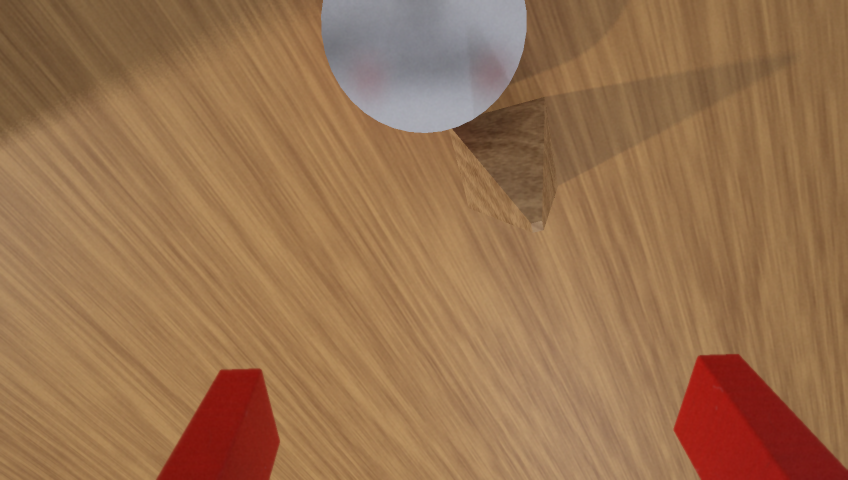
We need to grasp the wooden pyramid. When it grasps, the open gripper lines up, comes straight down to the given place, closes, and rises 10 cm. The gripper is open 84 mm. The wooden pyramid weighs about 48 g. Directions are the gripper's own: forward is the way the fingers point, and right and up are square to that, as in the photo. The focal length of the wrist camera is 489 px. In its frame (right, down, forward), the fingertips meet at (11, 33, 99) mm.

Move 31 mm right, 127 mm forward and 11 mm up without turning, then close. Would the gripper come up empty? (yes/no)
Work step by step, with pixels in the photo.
Open fingertips: (419, 145) and (620, 139)
Their height above the table: 57 mm
Way in: clear.
Between the pads: nothing. They close 5 mm to the side of it.
Answer: yes

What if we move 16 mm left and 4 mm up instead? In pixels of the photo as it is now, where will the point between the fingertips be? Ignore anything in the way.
(396, 388)
